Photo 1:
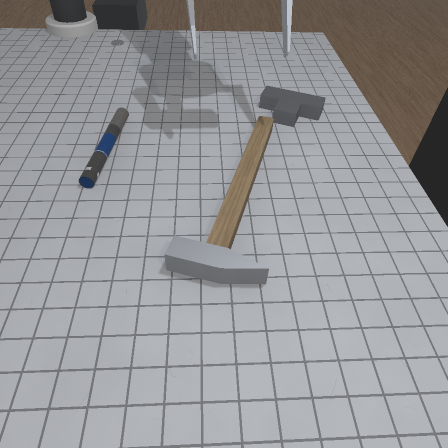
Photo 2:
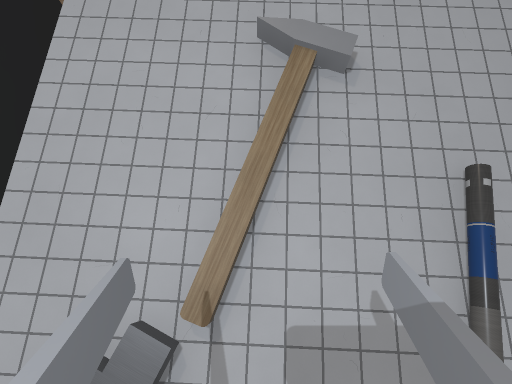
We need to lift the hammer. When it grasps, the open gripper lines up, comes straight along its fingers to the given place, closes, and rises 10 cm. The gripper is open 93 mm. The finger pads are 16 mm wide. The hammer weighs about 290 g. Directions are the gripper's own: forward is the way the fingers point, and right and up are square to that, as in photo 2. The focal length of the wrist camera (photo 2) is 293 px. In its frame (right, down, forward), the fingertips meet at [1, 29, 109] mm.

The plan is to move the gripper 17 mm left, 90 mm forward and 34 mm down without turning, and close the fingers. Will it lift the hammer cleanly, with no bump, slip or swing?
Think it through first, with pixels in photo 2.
Open fingertips: [165, 229] and [298, 226]
Their height above the table: 12 mm
Way in: clear.
The fingers overlap it by 12 mm from their tips.
Width at the pads: 28 mm
Once gripped, the pads press on it about 30° from head-on.
Weight: about 290 g
Center of mass: [304, 60]
That's more twist than the pads can resist.
Answer: No

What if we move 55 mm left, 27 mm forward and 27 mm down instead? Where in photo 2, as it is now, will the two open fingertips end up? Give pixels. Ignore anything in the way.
[52, 284] and [241, 280]

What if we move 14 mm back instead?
[116, 301] and [401, 295]

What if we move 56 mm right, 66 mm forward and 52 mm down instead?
[273, 270] and [417, 267]

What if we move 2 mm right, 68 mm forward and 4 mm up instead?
[179, 191] and [340, 187]
